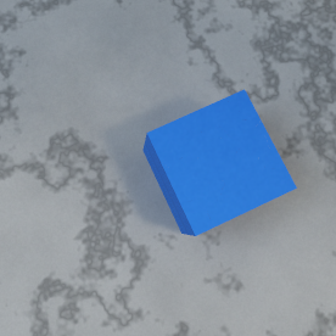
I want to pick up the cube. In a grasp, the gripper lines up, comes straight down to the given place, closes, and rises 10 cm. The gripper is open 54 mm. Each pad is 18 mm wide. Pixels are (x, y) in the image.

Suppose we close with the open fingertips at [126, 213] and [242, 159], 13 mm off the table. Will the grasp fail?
Yes
